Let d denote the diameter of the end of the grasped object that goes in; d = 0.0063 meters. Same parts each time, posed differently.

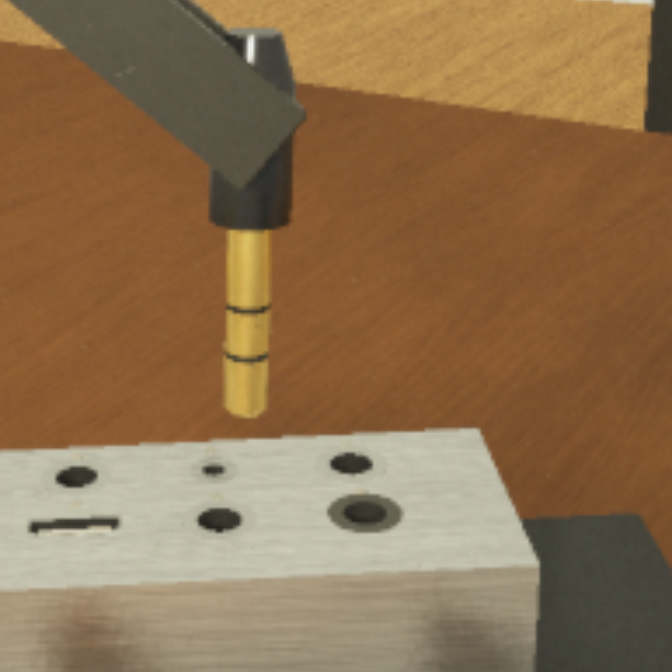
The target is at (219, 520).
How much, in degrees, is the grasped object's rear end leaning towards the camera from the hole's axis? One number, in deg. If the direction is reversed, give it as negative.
-4.0
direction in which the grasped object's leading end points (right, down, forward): [0.00, 0.95, 0.30]

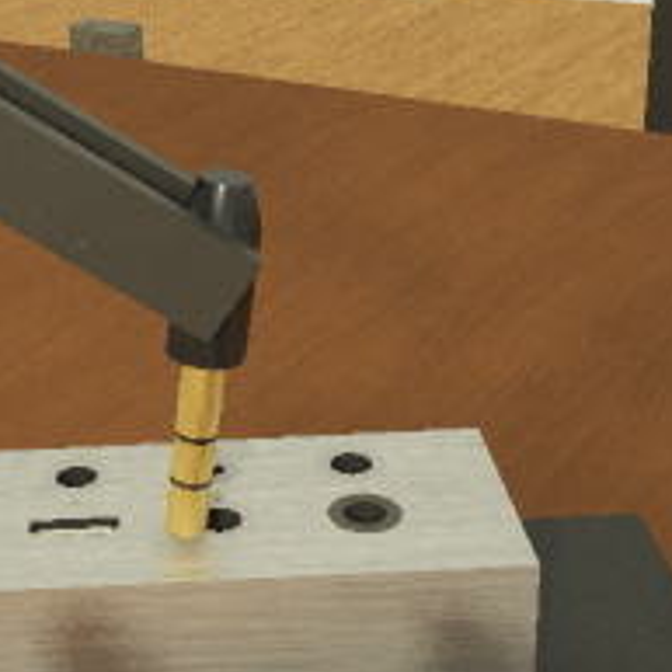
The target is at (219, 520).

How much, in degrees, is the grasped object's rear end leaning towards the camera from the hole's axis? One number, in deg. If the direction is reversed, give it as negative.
-1.3
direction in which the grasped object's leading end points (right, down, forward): [-0.09, 0.94, 0.34]

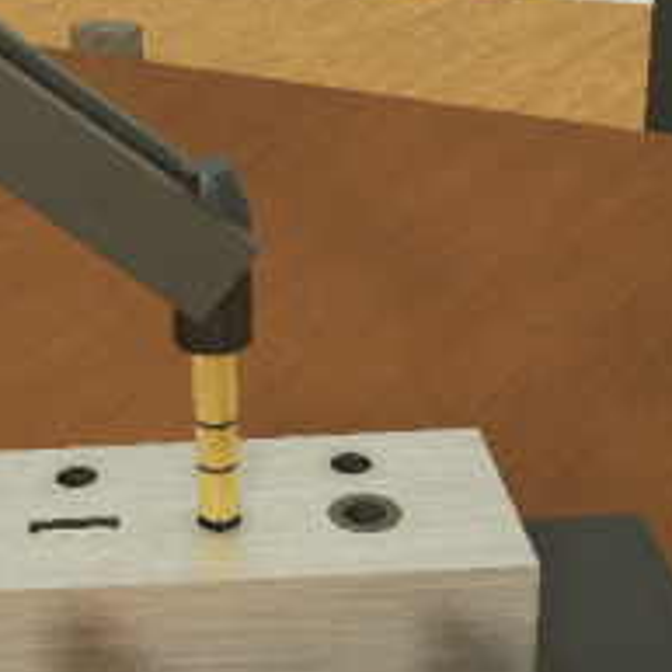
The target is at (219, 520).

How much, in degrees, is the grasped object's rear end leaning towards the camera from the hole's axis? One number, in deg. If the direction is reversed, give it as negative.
0.0
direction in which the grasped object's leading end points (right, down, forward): [0.06, 0.93, 0.36]

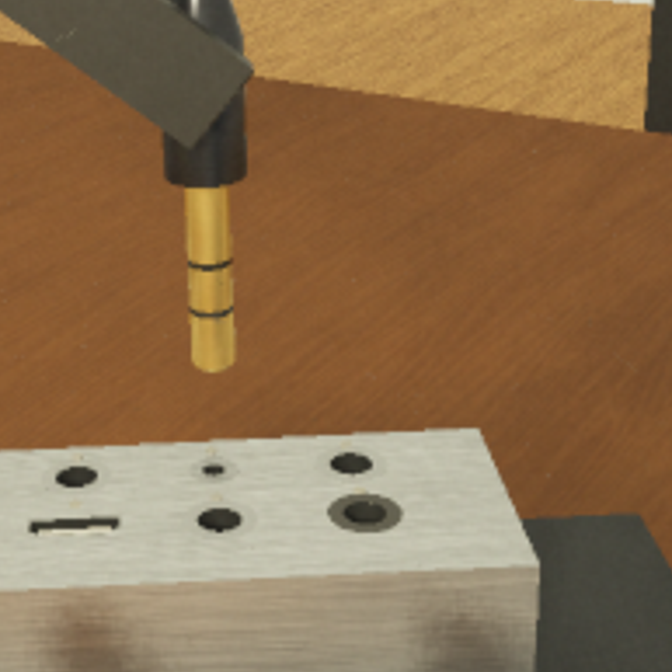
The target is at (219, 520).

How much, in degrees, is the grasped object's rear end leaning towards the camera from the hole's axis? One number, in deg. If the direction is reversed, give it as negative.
-0.1
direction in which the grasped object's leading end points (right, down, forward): [0.06, 0.93, 0.36]

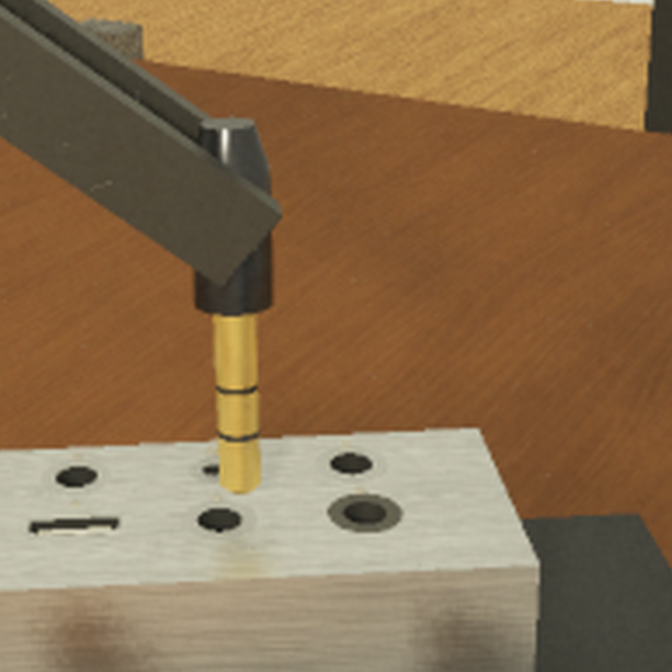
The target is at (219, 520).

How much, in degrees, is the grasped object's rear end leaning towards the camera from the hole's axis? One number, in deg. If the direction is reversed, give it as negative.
-4.5
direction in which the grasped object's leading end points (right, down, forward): [0.06, 0.96, 0.29]

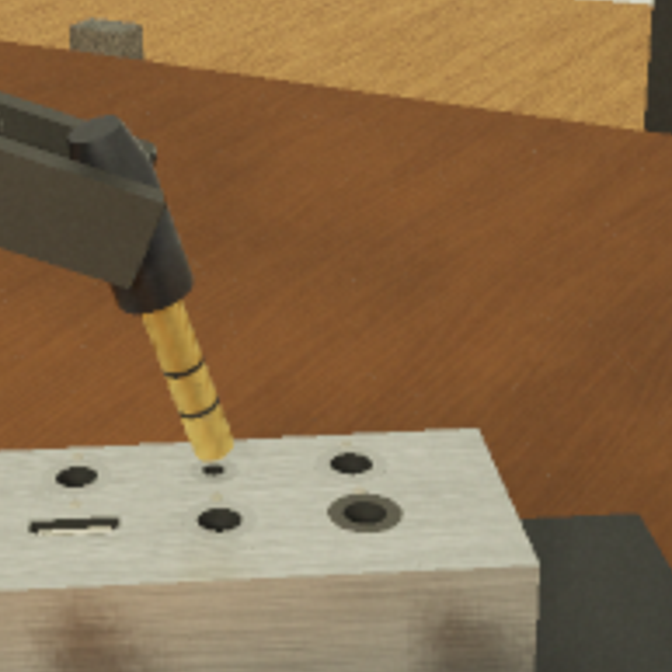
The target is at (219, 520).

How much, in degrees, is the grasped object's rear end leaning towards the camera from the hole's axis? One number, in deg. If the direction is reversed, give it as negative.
6.7
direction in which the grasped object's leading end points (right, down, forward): [0.32, 0.84, 0.43]
